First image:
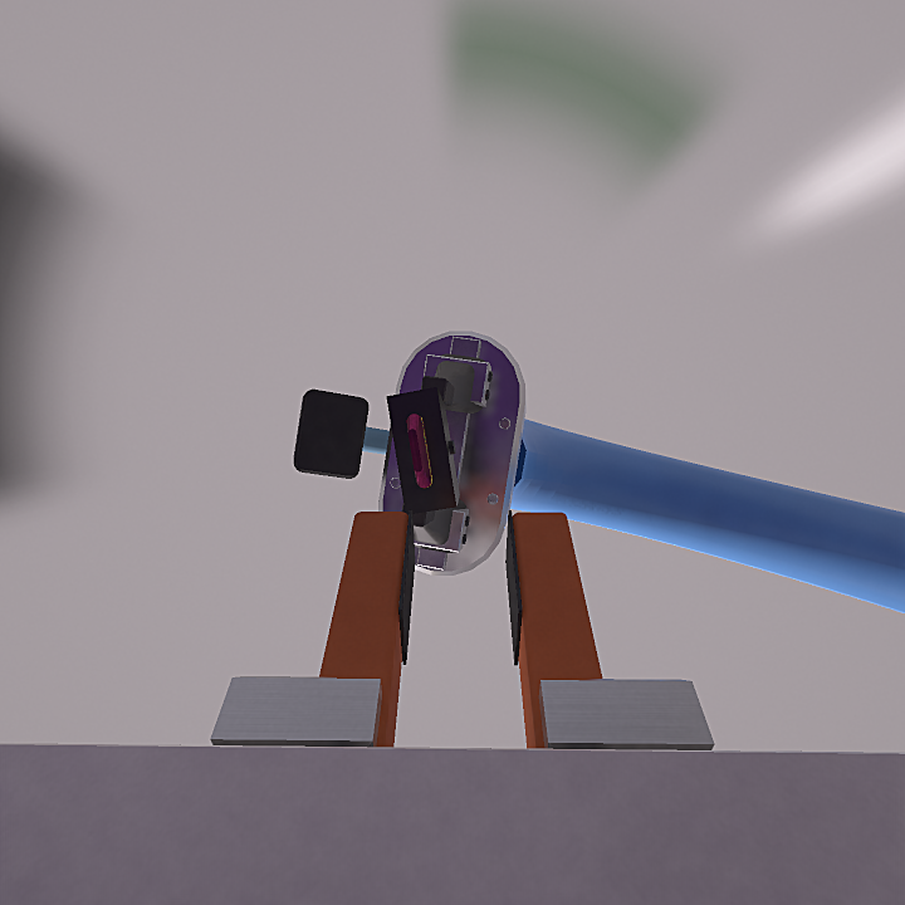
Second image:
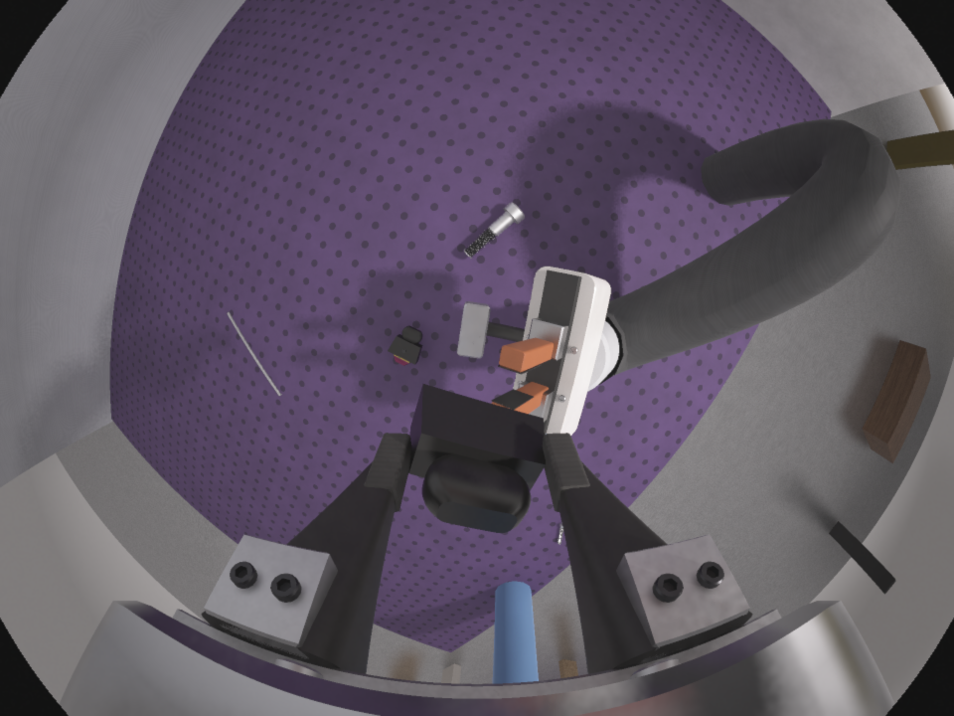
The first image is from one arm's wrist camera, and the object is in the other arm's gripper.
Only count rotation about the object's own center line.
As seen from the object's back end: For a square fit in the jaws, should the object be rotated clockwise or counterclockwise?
Counterclockwise

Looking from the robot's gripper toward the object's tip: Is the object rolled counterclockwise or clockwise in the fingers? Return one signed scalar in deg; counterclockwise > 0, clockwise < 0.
-19

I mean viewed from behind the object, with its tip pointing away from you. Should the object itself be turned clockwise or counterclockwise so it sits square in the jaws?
Counterclockwise

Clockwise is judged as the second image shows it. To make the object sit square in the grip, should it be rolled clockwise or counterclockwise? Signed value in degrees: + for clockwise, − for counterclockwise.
-19
